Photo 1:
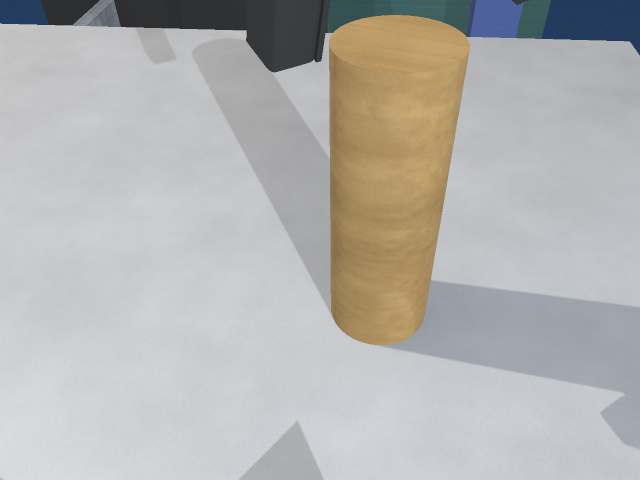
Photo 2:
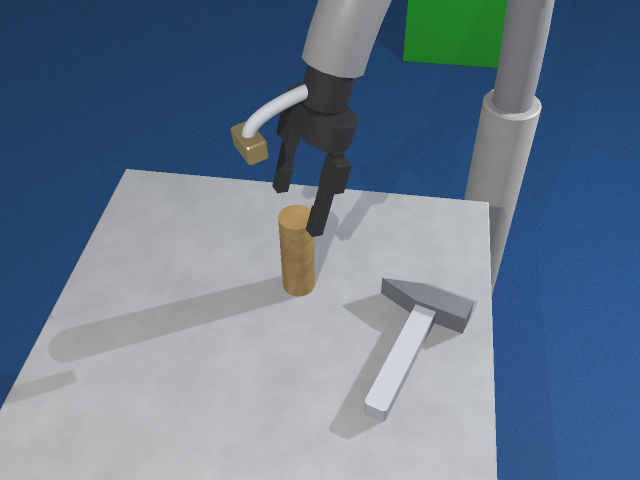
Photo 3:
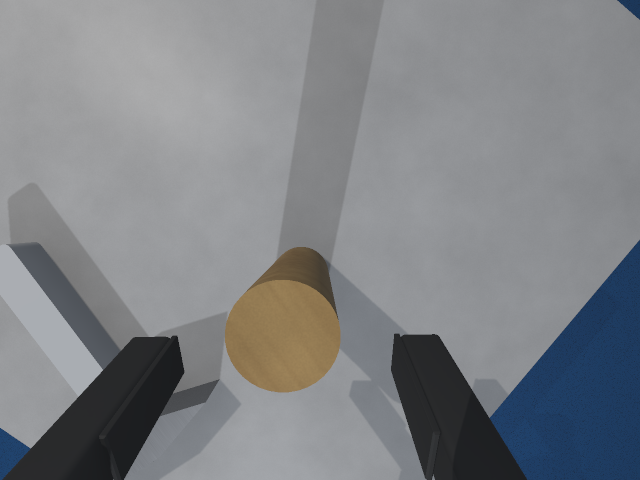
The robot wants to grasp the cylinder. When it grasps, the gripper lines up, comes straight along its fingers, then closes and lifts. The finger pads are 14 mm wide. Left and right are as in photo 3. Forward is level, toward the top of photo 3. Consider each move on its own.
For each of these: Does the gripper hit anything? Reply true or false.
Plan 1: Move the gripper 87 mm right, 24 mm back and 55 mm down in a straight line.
true
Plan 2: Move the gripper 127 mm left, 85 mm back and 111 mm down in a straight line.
true
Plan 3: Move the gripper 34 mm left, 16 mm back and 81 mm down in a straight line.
true
